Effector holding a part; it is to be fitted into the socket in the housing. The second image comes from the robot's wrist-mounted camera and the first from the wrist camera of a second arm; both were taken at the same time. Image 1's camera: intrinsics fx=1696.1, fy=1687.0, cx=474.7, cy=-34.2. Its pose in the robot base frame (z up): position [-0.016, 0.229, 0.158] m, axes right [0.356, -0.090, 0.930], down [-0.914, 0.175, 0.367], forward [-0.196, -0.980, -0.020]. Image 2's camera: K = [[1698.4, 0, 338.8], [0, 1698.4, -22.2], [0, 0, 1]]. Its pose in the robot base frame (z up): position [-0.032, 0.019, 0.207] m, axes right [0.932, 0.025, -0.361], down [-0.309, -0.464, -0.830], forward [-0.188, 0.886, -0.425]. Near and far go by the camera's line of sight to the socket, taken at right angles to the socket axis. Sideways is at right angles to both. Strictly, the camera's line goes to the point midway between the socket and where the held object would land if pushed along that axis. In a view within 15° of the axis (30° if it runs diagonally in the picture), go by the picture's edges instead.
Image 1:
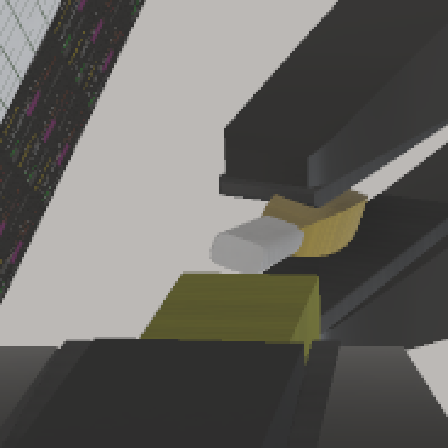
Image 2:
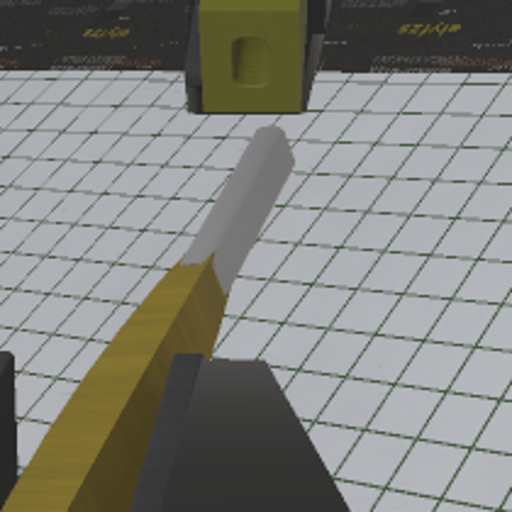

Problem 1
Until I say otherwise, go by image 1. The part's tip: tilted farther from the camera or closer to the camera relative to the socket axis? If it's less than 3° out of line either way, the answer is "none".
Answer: closer
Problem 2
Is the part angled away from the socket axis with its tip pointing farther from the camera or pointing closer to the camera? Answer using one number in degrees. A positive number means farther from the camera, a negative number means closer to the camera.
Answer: -13
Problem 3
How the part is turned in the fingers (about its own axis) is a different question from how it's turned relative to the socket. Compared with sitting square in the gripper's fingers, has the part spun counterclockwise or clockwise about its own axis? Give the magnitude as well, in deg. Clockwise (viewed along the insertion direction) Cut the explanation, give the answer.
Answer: 17° counterclockwise
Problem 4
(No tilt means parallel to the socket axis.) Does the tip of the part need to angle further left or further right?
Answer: Further right
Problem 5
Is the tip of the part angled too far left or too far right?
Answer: Too far left
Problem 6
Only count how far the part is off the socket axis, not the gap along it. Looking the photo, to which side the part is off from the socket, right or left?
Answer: Left
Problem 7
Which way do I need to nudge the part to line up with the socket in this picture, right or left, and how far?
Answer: Right, 3.2 mm
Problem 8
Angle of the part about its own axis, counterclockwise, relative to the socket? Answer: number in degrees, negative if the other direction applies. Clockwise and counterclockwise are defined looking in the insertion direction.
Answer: 17
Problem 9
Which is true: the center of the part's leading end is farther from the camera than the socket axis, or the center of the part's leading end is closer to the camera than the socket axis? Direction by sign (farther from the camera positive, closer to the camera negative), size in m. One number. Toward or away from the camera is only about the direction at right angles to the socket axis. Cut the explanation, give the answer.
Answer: -0.0008
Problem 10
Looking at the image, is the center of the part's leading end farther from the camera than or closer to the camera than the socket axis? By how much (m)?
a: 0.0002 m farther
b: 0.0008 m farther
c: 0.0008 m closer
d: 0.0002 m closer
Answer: c
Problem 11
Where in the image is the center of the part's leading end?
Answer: x=237, y=254
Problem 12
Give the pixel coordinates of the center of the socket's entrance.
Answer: x=252, y=327
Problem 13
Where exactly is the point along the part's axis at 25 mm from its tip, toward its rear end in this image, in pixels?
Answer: x=298, y=224
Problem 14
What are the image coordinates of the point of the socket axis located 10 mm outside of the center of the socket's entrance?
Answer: x=280, y=271
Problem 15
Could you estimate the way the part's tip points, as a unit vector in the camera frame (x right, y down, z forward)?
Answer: [-0.06, -0.07, -1.00]
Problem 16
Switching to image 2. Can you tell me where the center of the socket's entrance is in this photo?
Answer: x=250, y=62
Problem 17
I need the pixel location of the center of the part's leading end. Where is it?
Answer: x=275, y=147
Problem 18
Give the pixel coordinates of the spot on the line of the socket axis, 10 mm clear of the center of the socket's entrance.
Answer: x=241, y=138
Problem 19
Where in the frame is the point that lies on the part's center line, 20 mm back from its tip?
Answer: x=177, y=328
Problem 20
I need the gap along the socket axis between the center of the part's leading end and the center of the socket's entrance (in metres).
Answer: 0.0074
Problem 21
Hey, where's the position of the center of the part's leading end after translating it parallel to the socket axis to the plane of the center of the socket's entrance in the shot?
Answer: x=280, y=90
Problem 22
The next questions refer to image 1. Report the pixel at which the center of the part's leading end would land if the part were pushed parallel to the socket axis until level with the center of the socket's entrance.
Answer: x=213, y=294
